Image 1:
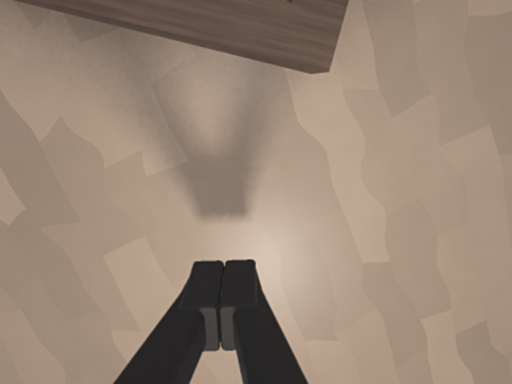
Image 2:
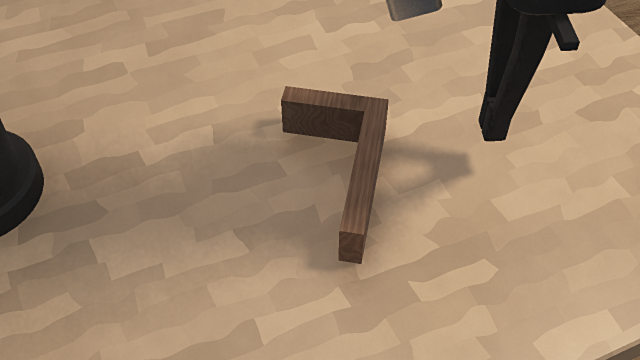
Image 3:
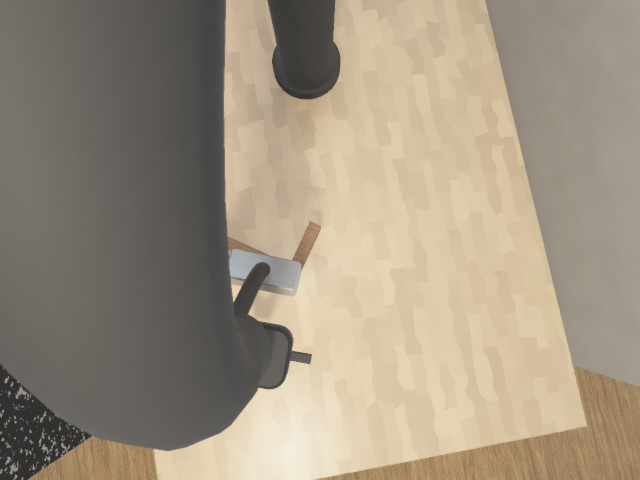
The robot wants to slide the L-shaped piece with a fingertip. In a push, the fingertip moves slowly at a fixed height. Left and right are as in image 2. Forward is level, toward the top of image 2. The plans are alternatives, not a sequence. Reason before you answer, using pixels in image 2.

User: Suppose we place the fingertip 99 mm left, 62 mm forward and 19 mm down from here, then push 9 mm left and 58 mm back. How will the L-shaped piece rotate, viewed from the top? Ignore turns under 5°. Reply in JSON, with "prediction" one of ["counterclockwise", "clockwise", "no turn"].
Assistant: Center of mass: (350, 154)
Path: (341, 86) to (329, 144)
Looking along the push, its line passes 16 mm right of the center of mass.
Pushing on the right turns it counterclockwise.
Answer: {"prediction": "counterclockwise"}

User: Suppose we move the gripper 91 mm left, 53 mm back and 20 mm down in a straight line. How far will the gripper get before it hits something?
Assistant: Path of the gripper's tip: (491, 129) to (357, 210)
Height above the table: 31 mm to 11 mm
After 85 mm, a finger hits the L-shaped piece at (375, 166).
Answer: About 85 mm

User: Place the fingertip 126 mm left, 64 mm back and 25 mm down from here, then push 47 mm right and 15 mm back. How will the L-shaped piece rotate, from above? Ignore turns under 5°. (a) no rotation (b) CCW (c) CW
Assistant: Center of mass: (350, 154)
Path: (302, 229) to (377, 249)
Looking along the push, its line passes 63 mm right of the center of mass.
Pushing on the right turns it counterclockwise.
Answer: b
